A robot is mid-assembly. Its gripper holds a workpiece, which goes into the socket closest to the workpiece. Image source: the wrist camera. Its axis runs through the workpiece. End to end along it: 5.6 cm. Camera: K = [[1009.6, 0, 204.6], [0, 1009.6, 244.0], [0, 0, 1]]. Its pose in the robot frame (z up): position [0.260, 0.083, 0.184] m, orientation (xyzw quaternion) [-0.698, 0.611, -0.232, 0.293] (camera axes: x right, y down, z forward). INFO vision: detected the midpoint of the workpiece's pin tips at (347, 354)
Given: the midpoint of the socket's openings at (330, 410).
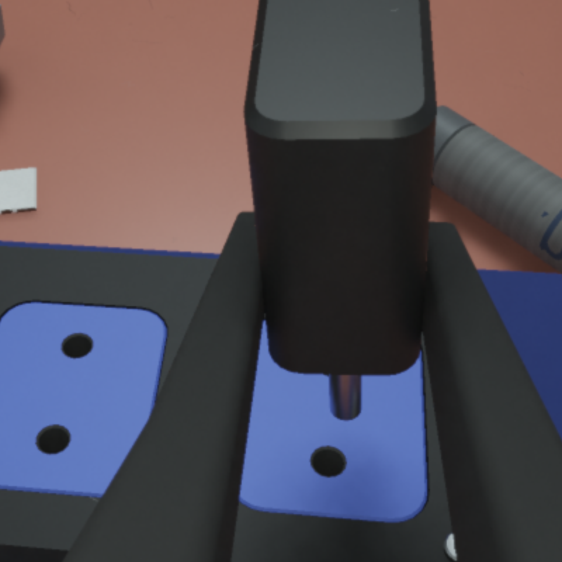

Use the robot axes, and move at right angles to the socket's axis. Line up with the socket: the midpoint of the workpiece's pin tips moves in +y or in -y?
+y
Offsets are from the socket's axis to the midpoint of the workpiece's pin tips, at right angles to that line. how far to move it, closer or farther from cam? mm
farther, 4 mm
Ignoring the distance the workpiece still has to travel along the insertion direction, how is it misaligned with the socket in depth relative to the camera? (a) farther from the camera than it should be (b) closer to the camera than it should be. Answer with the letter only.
b
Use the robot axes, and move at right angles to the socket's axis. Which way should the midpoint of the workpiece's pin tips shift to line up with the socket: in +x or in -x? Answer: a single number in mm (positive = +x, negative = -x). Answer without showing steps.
4
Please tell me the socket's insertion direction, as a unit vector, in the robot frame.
[0.00, 0.00, -1.00]
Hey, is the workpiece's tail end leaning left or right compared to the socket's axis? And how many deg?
left, 4°
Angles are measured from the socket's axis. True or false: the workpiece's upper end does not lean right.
true
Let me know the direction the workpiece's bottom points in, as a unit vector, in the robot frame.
[0.00, -0.08, -1.00]
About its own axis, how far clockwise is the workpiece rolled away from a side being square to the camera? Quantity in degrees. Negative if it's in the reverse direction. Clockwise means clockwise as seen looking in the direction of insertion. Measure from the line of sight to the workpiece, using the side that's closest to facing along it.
2
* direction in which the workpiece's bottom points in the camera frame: [0.11, 0.70, 0.71]
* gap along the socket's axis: 21 mm
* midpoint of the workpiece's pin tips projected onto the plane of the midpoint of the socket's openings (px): (338, 434)
